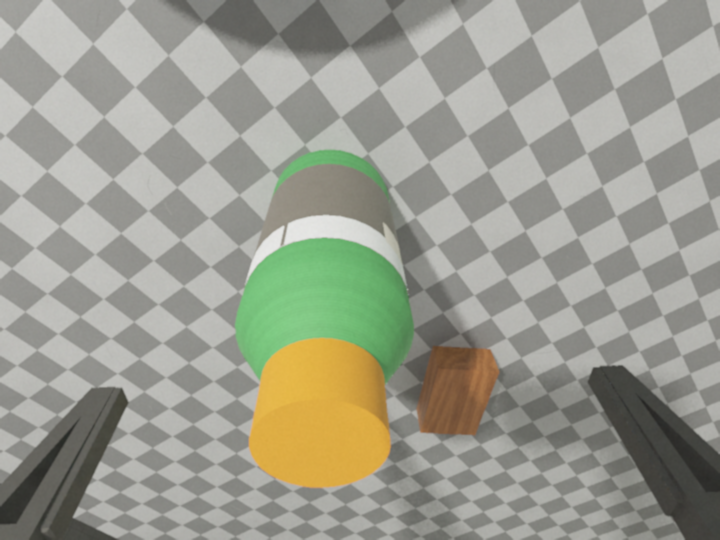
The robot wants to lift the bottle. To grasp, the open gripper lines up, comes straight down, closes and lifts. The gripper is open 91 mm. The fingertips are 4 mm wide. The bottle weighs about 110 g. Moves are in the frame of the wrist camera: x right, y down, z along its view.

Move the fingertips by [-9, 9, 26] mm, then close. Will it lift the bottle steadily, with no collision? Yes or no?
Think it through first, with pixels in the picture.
Open fingertips: [142, 401] and [502, 386]
Their height above the table: 86 mm
Way in: clear.
The fingers overlap it by 23 mm from their tips.
They meet a corner or a slope.
That's too steep for friction to hold.
Answer: No

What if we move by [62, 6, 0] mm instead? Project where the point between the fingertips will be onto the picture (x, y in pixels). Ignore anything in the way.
[675, 412]

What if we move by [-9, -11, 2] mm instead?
[314, 324]

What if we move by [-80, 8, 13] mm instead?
[5, 405]

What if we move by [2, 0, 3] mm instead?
[369, 380]
